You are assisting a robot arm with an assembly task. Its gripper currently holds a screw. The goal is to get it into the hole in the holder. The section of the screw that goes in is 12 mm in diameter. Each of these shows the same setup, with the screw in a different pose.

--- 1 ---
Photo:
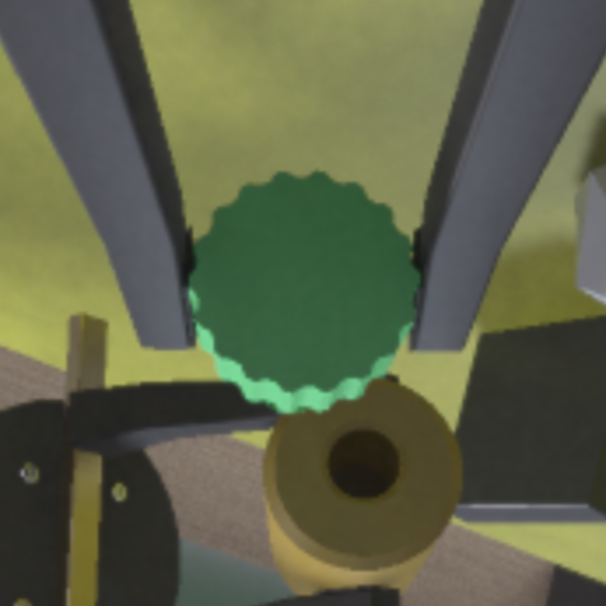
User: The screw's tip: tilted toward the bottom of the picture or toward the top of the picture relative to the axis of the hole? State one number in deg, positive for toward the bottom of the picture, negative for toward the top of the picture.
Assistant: -5
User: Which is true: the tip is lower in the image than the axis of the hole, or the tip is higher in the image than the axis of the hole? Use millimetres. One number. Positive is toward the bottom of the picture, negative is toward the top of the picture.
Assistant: -8.7
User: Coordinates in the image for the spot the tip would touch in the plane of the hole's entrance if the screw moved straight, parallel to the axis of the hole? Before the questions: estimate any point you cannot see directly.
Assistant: (290, 416)
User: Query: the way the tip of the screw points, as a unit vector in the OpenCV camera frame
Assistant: [-0.05, 0.13, 0.99]

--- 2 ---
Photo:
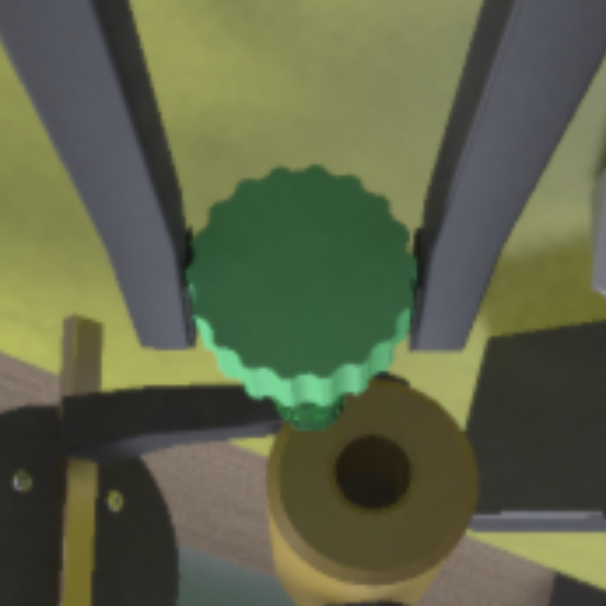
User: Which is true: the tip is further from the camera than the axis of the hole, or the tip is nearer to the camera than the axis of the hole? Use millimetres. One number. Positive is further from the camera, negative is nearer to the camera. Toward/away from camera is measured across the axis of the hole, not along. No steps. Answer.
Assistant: 8.3
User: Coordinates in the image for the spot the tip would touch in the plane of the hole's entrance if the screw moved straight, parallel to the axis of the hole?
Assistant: (310, 415)
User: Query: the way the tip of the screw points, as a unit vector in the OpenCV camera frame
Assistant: [0.03, 0.22, 0.98]

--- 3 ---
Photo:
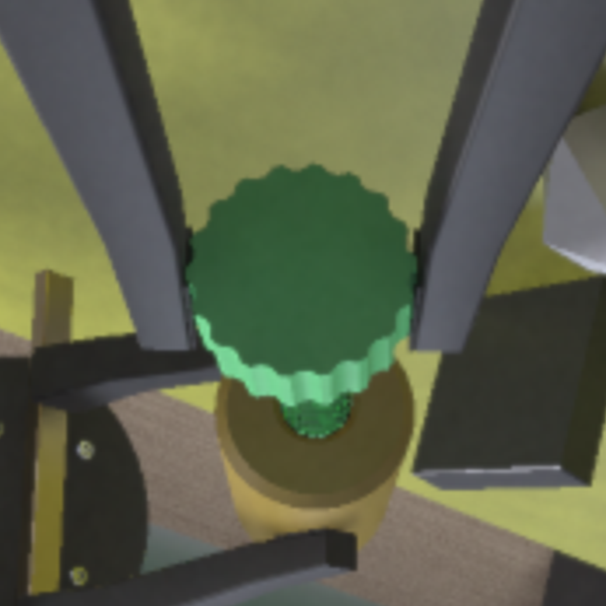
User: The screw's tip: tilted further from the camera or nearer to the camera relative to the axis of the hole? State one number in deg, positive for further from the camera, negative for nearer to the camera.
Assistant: -1
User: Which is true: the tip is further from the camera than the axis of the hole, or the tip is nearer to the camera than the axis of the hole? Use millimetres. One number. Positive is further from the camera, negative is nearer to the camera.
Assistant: -6.2
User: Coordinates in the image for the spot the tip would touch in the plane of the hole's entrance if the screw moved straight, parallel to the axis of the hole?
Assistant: (315, 433)
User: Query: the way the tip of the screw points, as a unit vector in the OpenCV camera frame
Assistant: [0.05, 0.24, 0.97]
